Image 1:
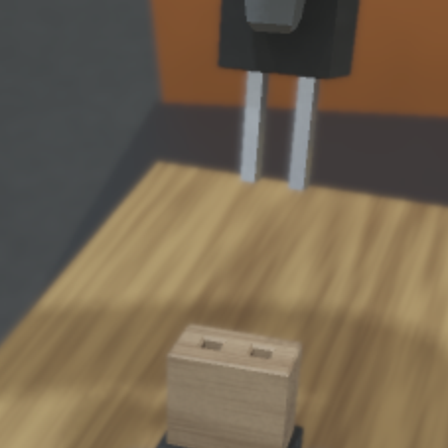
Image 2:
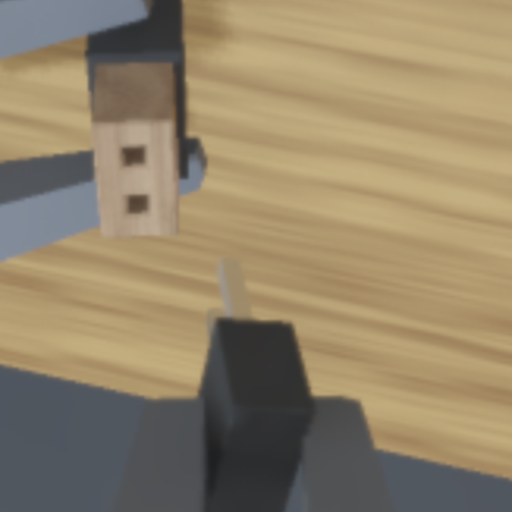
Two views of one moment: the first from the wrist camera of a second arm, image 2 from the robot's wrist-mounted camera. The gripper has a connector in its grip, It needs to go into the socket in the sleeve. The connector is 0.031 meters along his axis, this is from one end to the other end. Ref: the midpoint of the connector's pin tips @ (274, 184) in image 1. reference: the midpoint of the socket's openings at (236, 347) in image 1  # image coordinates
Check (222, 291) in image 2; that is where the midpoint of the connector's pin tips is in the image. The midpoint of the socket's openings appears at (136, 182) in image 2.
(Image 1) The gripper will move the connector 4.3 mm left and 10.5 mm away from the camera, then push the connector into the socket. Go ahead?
Not yet. That move goes the wrong way. Tilt the connector's tail end 5° toward the camera, pivoting on its tip. Turn it 12° counterclockwise, as seen from its tail end. Shift the connector 4.3 mm left and 10.5 mm toward the camera. Then slide it straight in.

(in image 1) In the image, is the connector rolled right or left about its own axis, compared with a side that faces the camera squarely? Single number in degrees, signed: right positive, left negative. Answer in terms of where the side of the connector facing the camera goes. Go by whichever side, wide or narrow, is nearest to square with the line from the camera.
-23

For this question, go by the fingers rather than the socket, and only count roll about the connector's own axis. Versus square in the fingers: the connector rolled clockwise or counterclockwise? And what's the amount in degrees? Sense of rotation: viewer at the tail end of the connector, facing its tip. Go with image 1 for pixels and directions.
clockwise, 12°
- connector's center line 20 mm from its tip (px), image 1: (287, 40)
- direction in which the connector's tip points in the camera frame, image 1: [-0.06, 0.89, 0.45]
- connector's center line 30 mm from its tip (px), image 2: (257, 460)
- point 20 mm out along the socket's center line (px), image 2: (133, 269)
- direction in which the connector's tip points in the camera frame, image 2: [-0.14, -0.61, 0.78]
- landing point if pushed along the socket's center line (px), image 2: (216, 191)
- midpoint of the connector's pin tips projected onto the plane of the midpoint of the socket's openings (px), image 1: (264, 319)
